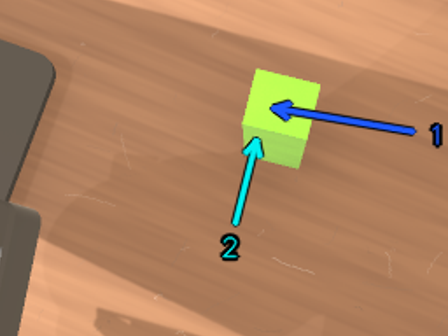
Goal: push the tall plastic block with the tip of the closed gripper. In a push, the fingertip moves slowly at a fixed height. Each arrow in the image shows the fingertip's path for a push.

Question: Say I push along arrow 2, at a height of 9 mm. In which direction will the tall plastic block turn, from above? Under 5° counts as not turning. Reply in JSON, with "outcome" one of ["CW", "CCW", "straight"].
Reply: {"outcome": "CW"}
